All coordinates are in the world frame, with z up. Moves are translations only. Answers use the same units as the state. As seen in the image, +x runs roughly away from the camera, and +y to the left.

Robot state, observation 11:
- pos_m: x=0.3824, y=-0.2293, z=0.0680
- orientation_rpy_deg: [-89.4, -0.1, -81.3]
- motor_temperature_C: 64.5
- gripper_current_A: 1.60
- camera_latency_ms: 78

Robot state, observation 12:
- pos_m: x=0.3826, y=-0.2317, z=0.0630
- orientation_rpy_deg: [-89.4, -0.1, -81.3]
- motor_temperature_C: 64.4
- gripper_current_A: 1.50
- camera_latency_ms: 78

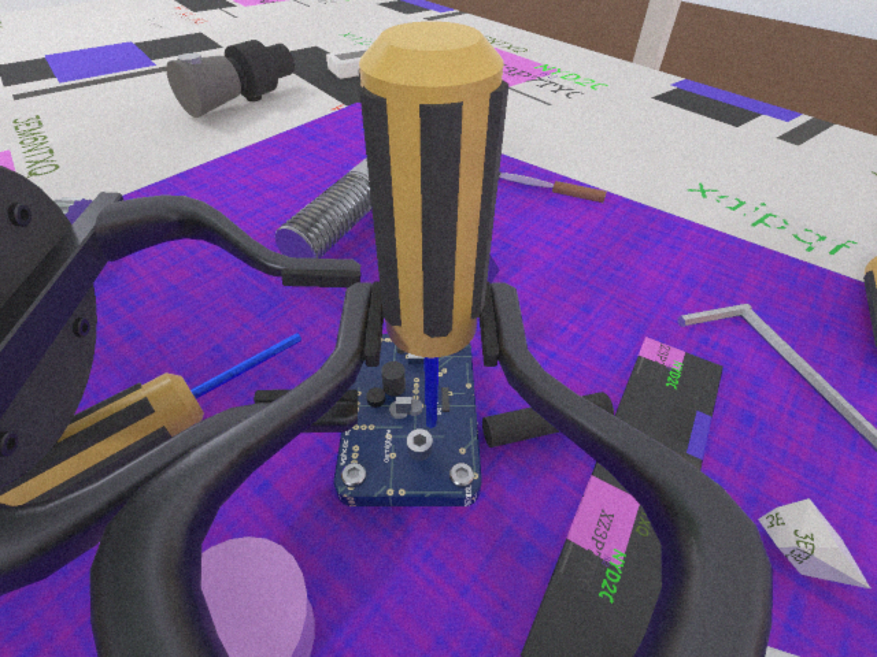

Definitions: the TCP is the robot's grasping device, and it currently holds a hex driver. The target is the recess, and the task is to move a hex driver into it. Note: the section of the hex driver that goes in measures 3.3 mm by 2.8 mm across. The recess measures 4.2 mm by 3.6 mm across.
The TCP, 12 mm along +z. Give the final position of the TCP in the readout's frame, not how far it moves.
x=0.3826, y=-0.2317, z=0.0750
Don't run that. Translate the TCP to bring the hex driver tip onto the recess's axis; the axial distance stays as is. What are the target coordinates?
x=0.3805, y=-0.2287, z=0.0630
